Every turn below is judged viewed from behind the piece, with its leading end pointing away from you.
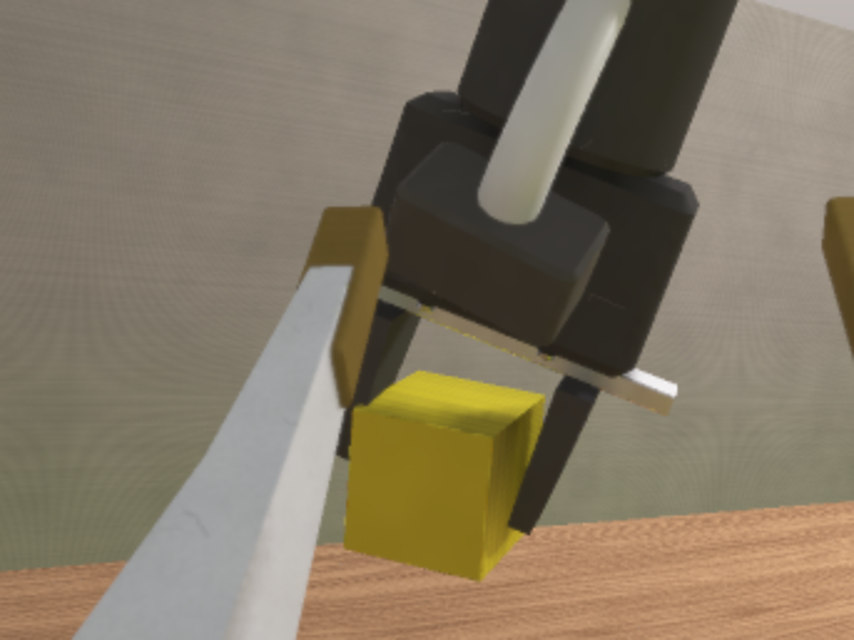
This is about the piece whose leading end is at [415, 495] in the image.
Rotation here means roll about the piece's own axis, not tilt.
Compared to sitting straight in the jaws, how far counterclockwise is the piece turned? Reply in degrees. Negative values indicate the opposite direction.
-15
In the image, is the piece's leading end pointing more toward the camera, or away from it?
toward
